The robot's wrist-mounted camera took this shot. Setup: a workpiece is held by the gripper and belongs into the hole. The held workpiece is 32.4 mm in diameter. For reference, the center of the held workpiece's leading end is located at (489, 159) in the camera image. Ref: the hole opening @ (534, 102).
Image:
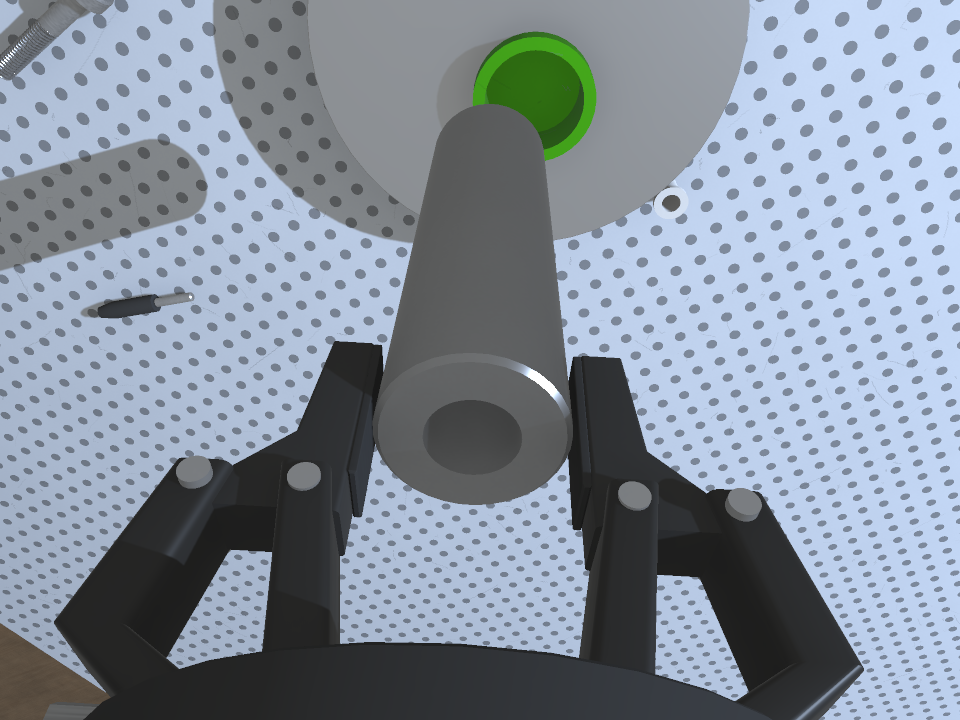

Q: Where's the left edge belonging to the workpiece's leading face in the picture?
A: (434, 160)
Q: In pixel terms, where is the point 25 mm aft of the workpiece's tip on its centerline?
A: (487, 193)
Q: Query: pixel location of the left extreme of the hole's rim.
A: (484, 104)
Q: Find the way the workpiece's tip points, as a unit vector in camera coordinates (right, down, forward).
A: [0.03, -0.58, 0.81]
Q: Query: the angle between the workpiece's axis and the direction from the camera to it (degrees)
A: 21
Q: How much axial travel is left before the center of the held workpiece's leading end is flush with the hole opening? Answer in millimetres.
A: 43.4 mm
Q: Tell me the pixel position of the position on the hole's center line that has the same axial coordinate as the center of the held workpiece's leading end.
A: (538, 147)
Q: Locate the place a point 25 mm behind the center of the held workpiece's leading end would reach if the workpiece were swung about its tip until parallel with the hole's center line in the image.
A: (487, 193)
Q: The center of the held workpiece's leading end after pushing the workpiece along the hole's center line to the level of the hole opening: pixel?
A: (491, 113)
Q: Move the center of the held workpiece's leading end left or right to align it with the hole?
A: Right
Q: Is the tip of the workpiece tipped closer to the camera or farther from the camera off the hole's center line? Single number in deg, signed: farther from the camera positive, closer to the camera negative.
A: 0
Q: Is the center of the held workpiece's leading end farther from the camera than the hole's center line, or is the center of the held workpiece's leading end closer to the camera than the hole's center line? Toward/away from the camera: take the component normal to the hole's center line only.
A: Farther
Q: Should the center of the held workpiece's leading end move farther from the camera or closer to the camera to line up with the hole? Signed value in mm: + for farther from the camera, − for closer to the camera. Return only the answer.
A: -3.2
